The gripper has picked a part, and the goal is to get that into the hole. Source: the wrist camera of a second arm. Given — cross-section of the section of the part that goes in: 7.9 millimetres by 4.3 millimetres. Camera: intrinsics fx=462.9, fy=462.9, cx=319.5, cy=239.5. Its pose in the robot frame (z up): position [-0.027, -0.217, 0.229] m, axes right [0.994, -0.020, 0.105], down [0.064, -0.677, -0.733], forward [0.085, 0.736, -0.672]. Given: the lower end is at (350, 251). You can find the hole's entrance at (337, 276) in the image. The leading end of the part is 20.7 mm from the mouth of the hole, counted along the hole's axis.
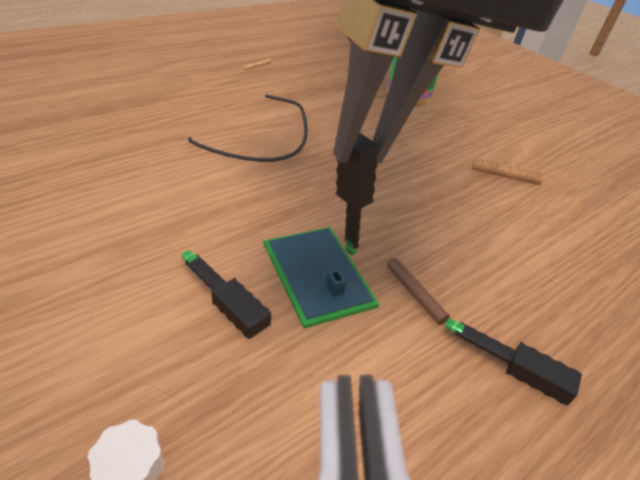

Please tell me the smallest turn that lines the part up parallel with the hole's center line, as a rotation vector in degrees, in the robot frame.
[-2, 6, 0]

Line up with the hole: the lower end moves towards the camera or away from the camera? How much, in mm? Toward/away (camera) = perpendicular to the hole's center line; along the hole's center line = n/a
Towards, 2.4 mm

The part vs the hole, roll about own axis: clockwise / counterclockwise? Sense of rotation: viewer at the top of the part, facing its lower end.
Counterclockwise

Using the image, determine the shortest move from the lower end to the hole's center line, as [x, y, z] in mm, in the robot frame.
[-5.6, -1.3, 0.0]

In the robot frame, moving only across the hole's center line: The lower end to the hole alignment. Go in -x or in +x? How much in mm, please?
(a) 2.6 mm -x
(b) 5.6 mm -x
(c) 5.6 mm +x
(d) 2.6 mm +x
b

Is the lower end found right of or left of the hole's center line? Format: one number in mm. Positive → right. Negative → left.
5.2

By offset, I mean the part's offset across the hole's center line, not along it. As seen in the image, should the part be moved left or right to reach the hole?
Left

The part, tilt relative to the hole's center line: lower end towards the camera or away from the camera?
Away

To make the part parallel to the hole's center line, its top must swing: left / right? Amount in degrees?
Right, 5.6 deg

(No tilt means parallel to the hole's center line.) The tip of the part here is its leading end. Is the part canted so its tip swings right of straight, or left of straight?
Right

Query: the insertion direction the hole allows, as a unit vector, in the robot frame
[0.00, 0.00, -1.00]

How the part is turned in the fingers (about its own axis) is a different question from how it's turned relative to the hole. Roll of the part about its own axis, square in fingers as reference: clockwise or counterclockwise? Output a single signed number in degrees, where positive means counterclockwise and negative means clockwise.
14.0

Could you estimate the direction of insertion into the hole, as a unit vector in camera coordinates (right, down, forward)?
[-0.10, 0.73, 0.67]

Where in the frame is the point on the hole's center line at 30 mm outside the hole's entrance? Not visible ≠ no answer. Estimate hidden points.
(344, 241)

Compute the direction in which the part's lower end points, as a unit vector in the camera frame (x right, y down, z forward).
[0.00, 0.71, 0.71]

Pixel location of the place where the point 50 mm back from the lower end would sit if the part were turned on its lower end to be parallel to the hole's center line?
(365, 183)

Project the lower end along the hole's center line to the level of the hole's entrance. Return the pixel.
(346, 275)
